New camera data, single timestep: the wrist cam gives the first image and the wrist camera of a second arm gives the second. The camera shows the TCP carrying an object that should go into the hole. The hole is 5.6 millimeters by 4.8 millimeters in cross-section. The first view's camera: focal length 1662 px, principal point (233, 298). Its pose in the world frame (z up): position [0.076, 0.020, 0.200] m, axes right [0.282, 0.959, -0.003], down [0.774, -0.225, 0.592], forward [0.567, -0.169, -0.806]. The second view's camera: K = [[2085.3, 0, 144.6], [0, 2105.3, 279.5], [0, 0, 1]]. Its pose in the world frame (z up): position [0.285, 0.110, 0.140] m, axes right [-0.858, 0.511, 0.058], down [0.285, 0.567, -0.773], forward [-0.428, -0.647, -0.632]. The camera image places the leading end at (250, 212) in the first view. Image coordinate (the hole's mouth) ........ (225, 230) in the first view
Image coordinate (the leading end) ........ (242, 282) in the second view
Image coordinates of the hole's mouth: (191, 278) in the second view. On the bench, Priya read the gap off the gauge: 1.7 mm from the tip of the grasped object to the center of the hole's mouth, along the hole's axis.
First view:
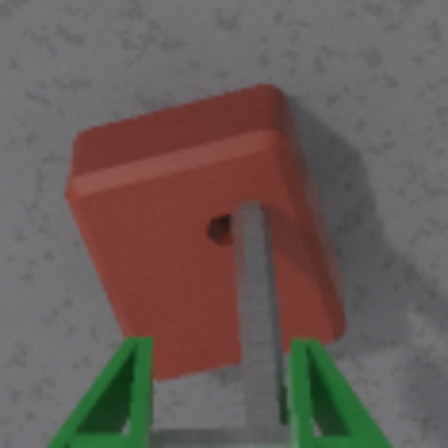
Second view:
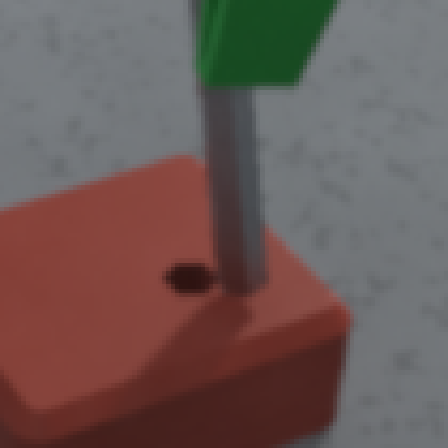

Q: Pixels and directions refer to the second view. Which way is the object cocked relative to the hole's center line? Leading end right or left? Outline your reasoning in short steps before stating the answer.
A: Leading end at (242, 282)
20 mm back along its center line: (227, 119)
If it were straight, that would be at (262, 105)
The difference has a component of 33.0 px left
At about 11.37 px/mm, that's 33.0 / 11.37 = 2.9 mm
Its tail end leans asin(2.9 / 20) = 8° that way, so its leading end points right
=> Right
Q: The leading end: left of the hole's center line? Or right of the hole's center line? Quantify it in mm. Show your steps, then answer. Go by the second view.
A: Leading end at (242, 282), hole at (191, 278)
Gap along the axis ≈ 1.7 mm
Pushed straight in, it lands at (240, 295)
Its miss has a component of 51.4 px right
Scale that way ≈ 10.5 px/mm
Offset = 51.4 / 10.5 = 4.9 mm
=> Right, 4.9 mm
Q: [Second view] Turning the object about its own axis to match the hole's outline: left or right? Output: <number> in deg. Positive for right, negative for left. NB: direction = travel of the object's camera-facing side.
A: 17
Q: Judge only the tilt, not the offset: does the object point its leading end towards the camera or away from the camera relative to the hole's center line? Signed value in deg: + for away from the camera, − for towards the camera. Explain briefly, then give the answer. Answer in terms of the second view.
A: If it were straight, the object would be seen about 51° from end-on
It's seen about 45° from end-on
Its tail end leans 51 - 45 = 6° towards the camera, so its leading end points away from the camera
=> 6
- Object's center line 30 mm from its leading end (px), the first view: (264, 383)
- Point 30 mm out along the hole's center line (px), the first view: (223, 369)
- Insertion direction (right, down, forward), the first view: [0.00, -0.59, 0.81]
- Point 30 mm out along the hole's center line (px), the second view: (215, 8)
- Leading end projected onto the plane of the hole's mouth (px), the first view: (250, 205)
